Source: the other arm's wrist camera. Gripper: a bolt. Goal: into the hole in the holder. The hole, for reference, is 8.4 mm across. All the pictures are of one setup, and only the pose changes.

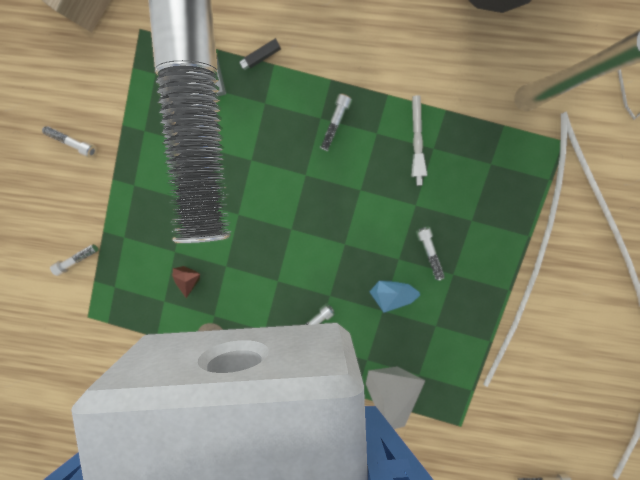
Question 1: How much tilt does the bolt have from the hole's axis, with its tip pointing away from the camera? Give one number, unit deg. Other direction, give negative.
-2.5
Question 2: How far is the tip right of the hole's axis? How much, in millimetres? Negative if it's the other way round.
-3

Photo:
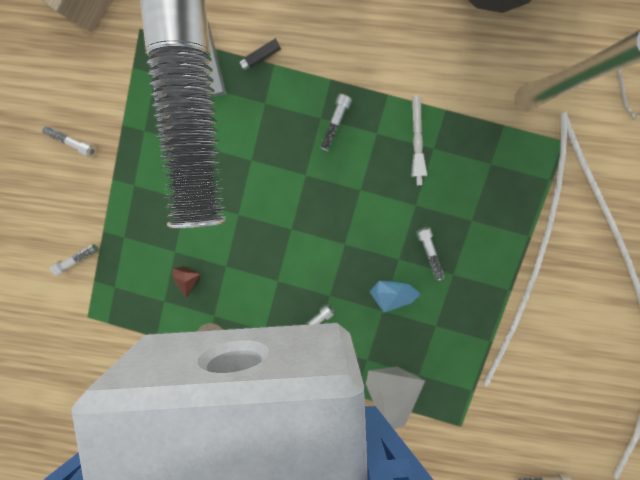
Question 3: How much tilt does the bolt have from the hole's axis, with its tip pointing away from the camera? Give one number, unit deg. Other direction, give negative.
0.0
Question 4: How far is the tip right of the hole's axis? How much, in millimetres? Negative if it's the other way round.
-3

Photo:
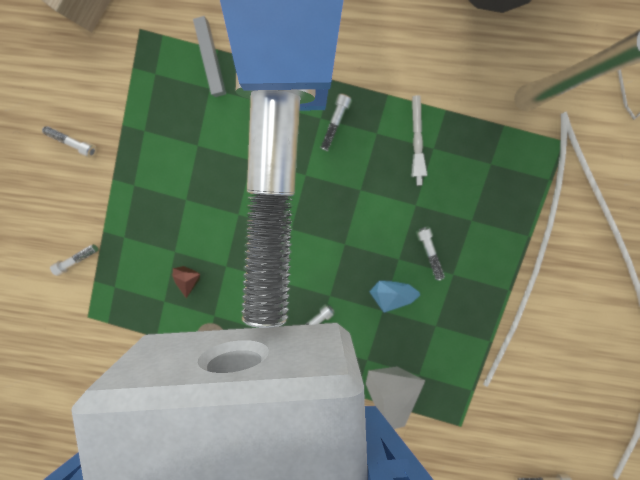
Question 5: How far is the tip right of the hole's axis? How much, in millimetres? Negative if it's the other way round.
5

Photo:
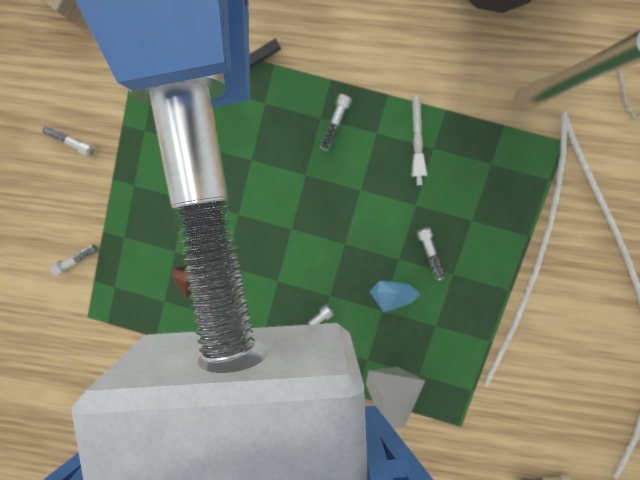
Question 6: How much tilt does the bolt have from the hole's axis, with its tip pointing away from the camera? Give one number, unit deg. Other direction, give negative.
-5.0
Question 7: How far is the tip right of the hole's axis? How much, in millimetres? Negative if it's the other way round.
-1
